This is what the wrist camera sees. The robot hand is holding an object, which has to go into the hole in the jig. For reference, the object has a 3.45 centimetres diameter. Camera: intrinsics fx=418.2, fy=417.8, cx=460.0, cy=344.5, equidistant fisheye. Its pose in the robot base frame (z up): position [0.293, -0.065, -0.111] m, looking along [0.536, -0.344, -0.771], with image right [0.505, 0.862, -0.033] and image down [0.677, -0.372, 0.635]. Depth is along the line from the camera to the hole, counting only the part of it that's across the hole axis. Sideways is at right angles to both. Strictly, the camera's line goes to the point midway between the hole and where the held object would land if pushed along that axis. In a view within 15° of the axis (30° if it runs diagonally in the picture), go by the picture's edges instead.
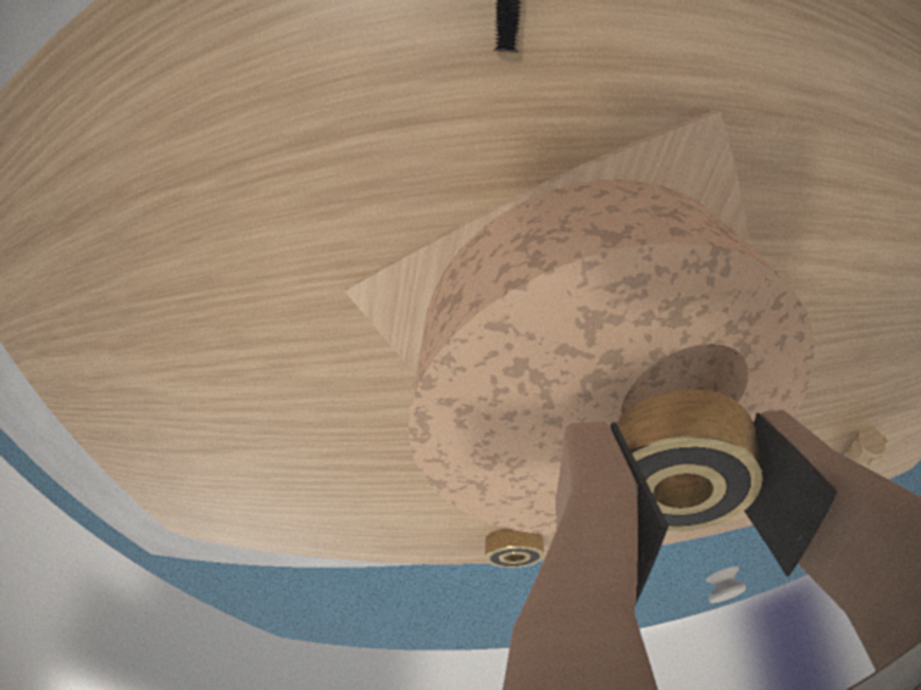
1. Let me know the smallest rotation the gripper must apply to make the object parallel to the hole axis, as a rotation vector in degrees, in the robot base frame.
[-15, 9, 0]

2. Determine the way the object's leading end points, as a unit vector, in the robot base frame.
[0.16, 0.25, -0.95]

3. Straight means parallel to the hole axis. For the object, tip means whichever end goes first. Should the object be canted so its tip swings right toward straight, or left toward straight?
Left

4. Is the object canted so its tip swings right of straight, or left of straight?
Right

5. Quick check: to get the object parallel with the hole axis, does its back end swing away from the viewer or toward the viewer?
Away

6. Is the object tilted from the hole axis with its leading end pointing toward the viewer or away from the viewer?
Away

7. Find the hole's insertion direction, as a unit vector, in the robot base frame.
[0.00, 0.00, -1.00]

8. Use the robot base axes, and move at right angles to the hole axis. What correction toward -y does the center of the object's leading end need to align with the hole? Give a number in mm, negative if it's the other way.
-5.5

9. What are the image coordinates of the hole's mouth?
[687, 399]

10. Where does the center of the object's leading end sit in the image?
[682, 445]

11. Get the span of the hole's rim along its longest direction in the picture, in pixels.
138

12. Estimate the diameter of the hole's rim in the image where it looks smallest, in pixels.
84

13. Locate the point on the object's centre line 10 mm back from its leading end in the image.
[683, 481]

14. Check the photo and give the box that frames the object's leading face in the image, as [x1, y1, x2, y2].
[609, 389, 754, 488]

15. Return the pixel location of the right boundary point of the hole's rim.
[748, 367]

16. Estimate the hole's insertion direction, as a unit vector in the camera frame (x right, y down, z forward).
[0.03, -0.64, 0.77]

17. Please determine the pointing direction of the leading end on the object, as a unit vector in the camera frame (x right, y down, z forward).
[0.33, -0.59, 0.74]

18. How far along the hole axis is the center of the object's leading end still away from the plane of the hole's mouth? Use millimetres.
12.8 mm

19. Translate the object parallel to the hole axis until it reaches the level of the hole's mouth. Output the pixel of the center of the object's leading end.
[666, 404]

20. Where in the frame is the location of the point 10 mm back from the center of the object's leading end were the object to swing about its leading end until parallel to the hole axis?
[695, 482]
